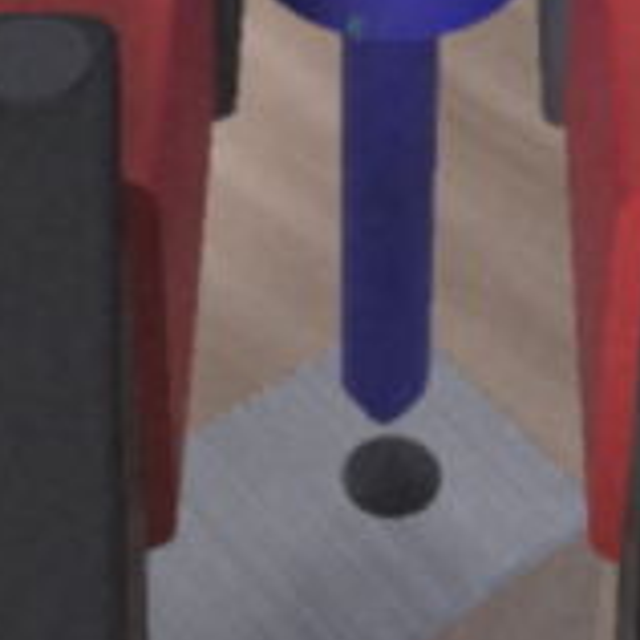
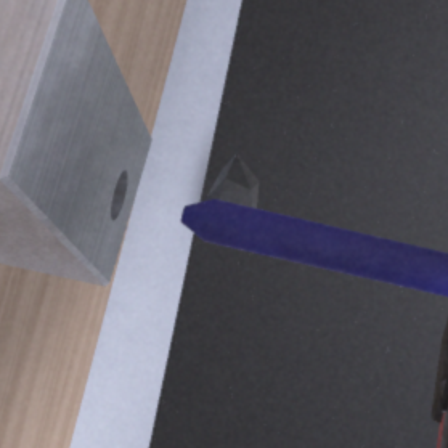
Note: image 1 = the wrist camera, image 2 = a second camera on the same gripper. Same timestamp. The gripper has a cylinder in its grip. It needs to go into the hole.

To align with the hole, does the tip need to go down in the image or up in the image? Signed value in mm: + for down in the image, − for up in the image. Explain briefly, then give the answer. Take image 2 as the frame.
Tip at (183, 214), hole at (119, 195)
Gap along the axis ≈ 8.4 mm
Pushed straight in, it lands at (115, 198)
Its miss has a component of 3.8 px down in the image
Scale that way ≈ 8.02 px/mm
Offset = 3.8 / 8.02 = 0.5 mm
Answer: -0.5
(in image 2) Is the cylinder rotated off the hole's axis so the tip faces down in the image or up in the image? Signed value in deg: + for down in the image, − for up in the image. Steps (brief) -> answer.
Tip at (183, 214)
30 mm back along its center line: (418, 268)
If it were straight, that would be at (418, 268)
The difference has a component of 0.0 px up in the image
At about 7.8 px/mm, that's 0.0 / 7.8 = 0.0 mm
Its back end leans asin(0.0 / 30) = 0° that way
Answer: 0
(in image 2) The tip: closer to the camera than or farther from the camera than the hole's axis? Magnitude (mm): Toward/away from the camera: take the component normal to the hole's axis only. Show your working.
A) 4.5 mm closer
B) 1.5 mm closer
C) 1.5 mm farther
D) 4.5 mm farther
Image 2: tip at (183, 214), hole at (119, 195)
Image 1: tip at (384, 410), hole at (391, 476)
Let g be the gap along the axis, d the offset away from image 2's camera, and s the offset downward in image 2
s ≈ 0.5 mm
In image 2 it looks 7.8 mm out along the axis: 0.98 g + 0.22 d = 7.8
In image 1 it looks -0.5 mm across the axis (right is positive): 0.61 d + 0.79 s = -0.5
Solving: g = 8.3 mm, d = -1.5 mm
Answer: B
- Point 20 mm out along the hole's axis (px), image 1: (395, 264)
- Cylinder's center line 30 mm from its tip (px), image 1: (390, 61)
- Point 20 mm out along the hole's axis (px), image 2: (277, 231)
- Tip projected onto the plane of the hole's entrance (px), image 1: (383, 495)
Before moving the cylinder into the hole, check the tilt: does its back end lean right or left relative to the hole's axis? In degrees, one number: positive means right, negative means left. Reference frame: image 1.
0
